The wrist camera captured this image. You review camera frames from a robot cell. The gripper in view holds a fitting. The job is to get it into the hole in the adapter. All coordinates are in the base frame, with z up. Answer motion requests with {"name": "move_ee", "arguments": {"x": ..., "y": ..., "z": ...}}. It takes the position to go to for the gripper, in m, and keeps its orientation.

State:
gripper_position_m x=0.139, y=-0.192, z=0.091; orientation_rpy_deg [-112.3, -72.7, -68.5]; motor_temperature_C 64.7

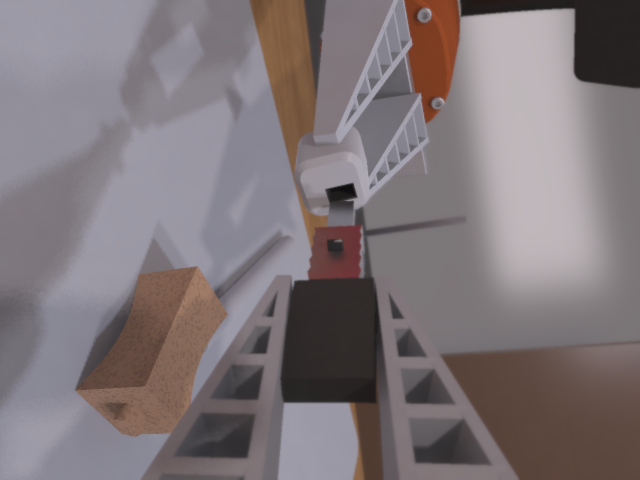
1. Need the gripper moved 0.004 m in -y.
{"name": "move_ee", "arguments": {"x": 0.139, "y": -0.196, "z": 0.091}}
